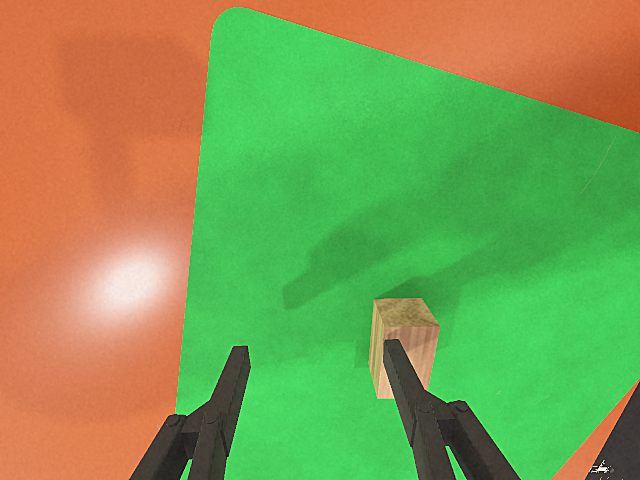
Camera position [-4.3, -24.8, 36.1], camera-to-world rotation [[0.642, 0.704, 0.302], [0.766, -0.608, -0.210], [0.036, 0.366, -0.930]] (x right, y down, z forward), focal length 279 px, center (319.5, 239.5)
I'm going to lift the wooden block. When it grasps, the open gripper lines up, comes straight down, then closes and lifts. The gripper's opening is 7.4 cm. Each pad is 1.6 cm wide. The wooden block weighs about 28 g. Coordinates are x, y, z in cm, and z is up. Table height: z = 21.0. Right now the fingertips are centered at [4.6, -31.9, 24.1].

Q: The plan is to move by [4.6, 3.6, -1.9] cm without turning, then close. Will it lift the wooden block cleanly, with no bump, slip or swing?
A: Yes.

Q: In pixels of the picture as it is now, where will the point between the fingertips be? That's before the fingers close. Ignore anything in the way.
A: [405, 344]

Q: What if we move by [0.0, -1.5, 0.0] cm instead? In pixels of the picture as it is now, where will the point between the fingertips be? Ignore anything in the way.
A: [296, 368]

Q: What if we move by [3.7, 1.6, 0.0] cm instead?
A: [378, 376]

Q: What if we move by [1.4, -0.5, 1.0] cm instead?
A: [327, 387]

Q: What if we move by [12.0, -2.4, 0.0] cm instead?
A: [401, 471]

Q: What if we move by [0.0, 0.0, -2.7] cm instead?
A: [315, 322]

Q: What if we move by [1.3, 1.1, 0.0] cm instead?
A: [347, 357]
